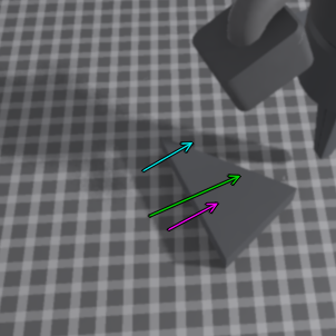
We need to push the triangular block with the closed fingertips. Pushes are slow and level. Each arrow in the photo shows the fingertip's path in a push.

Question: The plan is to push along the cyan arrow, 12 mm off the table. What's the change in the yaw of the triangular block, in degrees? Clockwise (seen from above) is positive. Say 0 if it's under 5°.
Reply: 22
